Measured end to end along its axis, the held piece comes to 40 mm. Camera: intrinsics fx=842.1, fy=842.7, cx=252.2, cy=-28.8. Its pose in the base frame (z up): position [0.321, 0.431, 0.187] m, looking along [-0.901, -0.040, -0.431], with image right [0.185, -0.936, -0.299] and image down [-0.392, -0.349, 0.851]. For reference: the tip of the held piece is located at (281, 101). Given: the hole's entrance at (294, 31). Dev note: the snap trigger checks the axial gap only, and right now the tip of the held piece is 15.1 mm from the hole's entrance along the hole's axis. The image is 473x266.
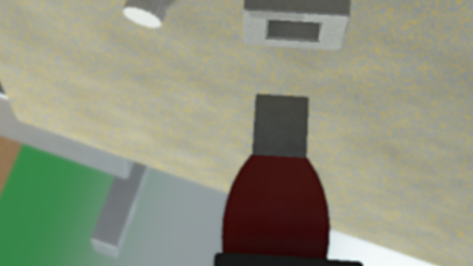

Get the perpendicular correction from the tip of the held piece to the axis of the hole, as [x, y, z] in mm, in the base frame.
[0.3, -1.8, -0.5]

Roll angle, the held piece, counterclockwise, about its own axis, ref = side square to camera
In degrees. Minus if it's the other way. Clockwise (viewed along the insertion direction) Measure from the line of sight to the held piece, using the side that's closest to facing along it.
-1

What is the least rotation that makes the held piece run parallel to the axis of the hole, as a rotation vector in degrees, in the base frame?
[0, 2, 1]

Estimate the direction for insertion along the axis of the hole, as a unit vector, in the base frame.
[0.00, 0.25, -0.97]

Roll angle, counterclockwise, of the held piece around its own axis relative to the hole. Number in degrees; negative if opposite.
1

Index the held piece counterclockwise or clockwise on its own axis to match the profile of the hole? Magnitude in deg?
1° clockwise

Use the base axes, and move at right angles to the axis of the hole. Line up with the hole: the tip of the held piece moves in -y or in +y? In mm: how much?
1.8 mm -y

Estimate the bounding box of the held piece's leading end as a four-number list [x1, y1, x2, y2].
[257, 93, 307, 108]

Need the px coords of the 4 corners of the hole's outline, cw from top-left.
(268, 20), (322, 23), (318, 41), (267, 38)

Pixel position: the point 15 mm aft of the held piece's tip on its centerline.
(278, 176)

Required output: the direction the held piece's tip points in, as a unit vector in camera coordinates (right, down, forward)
[0.06, -0.93, 0.37]

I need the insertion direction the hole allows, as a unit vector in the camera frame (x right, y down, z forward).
[0.06, -0.91, 0.41]

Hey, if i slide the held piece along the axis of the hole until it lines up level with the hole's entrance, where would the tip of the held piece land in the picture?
(285, 30)

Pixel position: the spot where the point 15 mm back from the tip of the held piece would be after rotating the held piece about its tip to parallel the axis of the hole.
(278, 176)

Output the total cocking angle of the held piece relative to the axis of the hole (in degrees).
2

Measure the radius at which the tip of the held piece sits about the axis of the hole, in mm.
1.9
